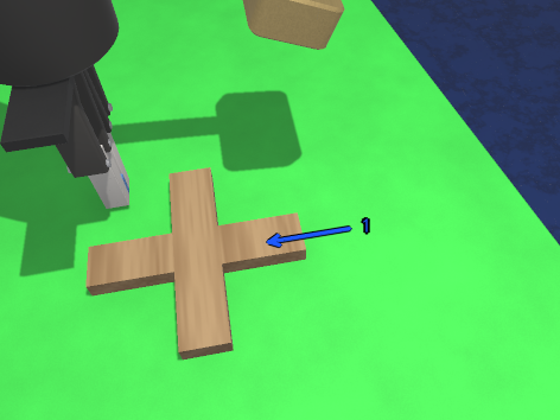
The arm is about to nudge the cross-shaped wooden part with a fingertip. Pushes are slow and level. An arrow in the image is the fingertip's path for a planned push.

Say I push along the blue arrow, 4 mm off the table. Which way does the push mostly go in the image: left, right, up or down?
left

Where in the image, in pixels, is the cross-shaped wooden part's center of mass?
(198, 253)

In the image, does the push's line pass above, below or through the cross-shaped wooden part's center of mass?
Through it

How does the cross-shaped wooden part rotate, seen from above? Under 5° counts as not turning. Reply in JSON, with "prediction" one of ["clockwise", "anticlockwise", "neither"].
{"prediction": "neither"}
